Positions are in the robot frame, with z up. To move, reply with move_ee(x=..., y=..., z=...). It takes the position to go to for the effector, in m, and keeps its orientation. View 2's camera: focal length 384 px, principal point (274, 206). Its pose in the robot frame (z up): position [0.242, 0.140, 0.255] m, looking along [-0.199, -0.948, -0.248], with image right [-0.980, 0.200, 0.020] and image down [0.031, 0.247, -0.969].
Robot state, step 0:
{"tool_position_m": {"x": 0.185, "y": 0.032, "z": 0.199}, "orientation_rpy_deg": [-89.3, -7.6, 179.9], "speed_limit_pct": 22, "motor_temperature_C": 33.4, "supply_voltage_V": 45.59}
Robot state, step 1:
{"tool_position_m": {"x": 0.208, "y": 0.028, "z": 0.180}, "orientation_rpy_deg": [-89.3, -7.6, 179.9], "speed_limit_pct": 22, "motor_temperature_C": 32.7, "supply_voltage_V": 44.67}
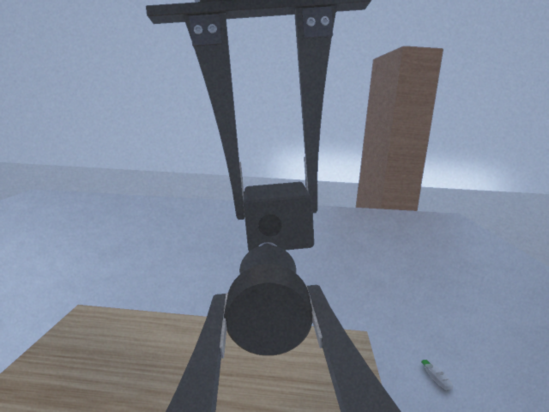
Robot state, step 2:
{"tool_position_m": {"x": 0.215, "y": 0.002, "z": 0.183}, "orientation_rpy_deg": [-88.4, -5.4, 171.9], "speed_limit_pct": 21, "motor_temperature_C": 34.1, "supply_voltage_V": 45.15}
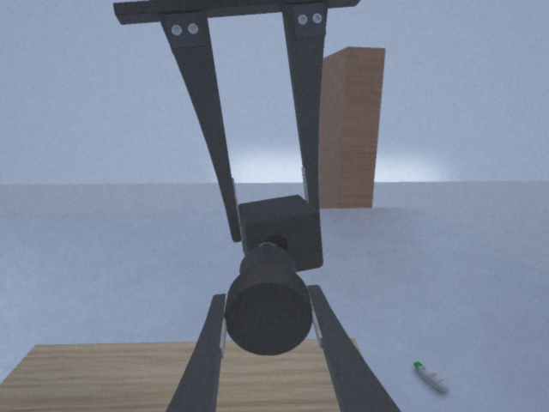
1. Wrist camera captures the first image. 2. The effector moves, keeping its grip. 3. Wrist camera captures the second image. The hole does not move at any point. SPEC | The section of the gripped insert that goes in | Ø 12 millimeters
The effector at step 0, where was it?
{"x": 0.185, "y": 0.032, "z": 0.199}

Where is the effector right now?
{"x": 0.215, "y": 0.002, "z": 0.183}

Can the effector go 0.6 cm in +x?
move_ee(x=0.221, y=0.002, z=0.183)
